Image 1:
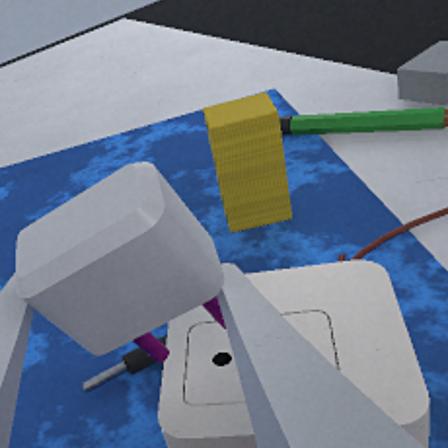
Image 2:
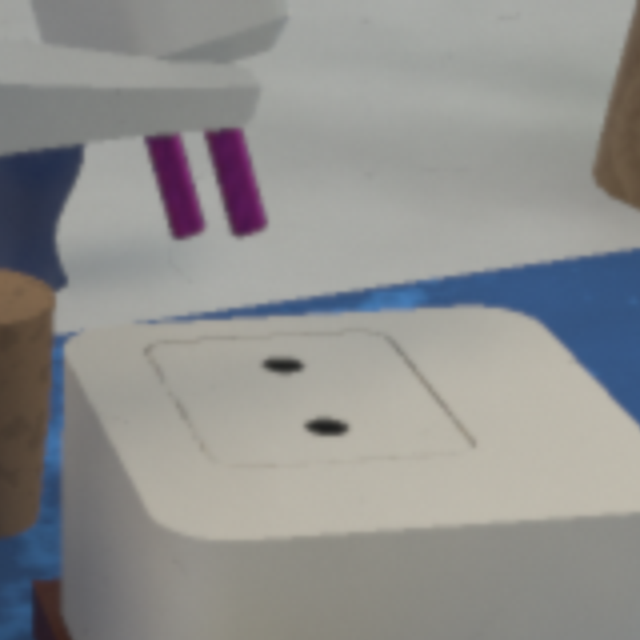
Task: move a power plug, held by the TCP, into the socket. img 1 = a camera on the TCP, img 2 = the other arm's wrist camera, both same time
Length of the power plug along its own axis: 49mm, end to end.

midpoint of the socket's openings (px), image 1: [258, 355]
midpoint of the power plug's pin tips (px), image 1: [195, 339]
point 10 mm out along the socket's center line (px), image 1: [252, 327]
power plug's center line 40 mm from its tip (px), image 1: [101, 245]
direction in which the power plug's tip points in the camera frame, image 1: [0.54, 0.55, 0.64]
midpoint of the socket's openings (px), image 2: [304, 395]
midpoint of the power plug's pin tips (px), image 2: [219, 234]
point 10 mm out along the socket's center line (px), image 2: [309, 313]
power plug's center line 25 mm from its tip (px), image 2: [159, 17]
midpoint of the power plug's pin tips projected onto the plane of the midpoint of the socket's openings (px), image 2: [214, 357]
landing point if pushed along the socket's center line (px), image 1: [207, 381]

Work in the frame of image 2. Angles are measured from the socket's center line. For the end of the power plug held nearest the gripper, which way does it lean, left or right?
left

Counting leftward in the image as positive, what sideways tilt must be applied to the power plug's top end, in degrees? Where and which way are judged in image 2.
-19°

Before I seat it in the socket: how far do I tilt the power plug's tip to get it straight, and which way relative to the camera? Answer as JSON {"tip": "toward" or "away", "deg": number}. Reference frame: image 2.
{"tip": "away", "deg": 13}

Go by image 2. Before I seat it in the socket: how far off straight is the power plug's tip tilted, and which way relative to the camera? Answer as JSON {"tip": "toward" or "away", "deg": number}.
{"tip": "toward", "deg": 13}

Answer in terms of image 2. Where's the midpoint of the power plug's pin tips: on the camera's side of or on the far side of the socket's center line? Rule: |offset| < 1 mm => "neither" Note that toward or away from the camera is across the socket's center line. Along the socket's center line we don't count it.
far side

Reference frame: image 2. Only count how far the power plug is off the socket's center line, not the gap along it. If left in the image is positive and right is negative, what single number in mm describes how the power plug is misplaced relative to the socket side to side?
+11 mm

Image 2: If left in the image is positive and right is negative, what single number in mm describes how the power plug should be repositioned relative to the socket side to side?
-11 mm

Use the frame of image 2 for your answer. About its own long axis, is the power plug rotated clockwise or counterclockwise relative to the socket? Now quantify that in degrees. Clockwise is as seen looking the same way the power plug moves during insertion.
counterclockwise, 10°

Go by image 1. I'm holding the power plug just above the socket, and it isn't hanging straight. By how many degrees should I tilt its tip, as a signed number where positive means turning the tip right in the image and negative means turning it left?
-19°

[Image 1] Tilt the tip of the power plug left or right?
Left
